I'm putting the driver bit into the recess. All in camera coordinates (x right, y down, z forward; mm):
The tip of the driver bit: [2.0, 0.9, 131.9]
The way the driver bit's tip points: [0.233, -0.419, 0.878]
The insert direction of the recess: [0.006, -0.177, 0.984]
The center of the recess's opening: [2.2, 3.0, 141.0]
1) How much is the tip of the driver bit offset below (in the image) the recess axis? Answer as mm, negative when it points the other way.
-3.7

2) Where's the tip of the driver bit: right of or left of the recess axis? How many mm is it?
Left, 0.2 mm

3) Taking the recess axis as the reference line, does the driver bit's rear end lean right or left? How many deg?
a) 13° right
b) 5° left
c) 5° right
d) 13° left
d

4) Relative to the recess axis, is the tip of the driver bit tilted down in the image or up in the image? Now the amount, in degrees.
Up, 15°
